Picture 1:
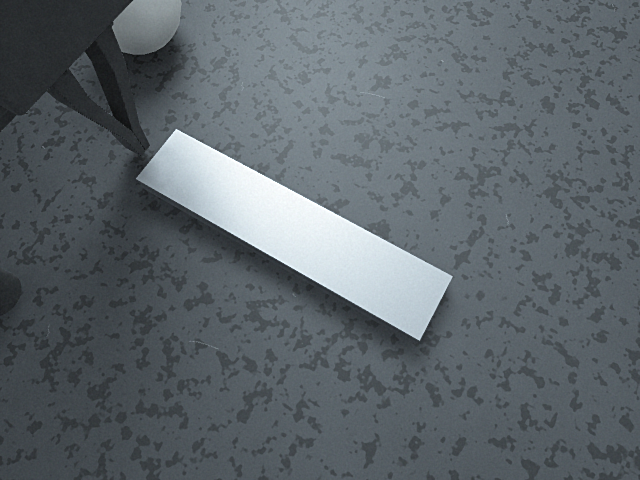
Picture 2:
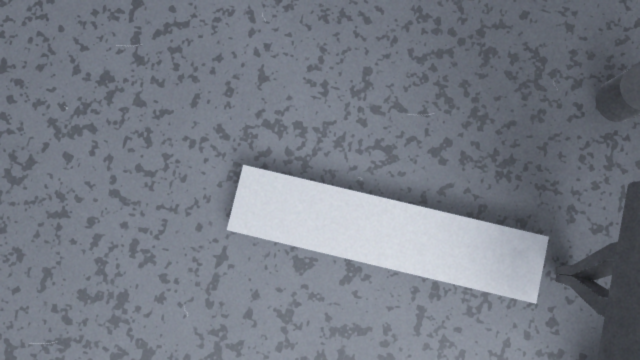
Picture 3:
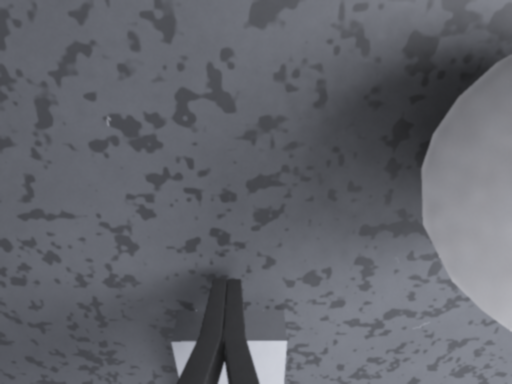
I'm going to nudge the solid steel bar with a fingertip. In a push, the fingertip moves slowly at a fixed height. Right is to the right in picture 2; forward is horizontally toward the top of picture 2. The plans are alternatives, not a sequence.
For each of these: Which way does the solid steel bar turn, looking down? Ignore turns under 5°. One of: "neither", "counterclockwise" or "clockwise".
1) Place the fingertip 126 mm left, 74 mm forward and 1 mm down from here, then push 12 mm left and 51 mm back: counterclockwise
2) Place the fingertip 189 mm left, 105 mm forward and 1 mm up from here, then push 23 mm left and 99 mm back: counterclockwise
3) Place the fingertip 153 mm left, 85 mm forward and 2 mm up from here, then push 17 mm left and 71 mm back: counterclockwise
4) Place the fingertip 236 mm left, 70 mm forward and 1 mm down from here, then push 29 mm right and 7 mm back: neither
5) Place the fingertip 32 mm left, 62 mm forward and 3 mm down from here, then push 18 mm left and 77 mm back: clockwise
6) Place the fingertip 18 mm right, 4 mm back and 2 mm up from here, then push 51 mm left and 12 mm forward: neither
